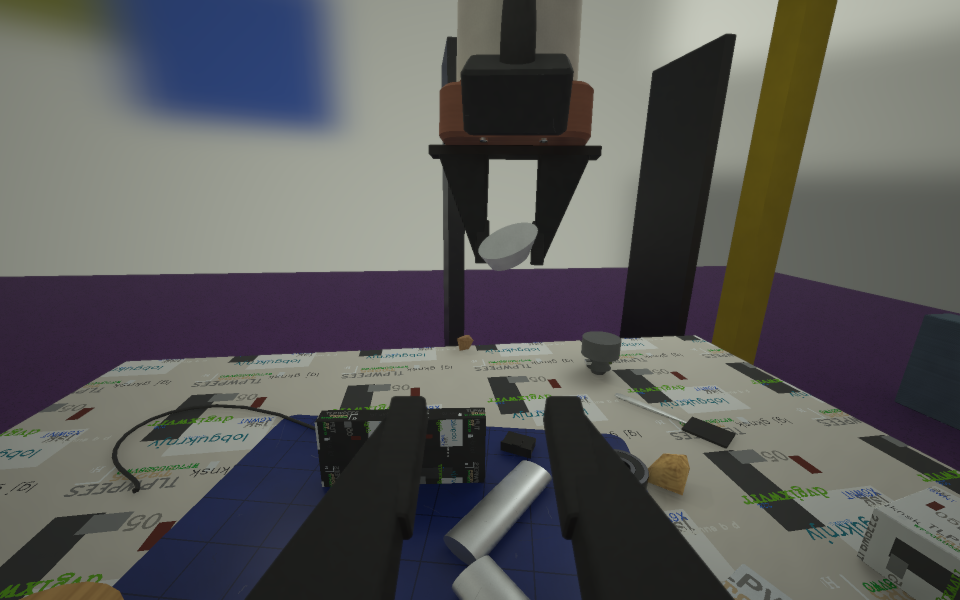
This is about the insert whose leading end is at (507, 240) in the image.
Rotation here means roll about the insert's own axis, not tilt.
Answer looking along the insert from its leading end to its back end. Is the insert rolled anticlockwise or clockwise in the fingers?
Anticlockwise
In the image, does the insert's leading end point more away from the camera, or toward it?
Toward
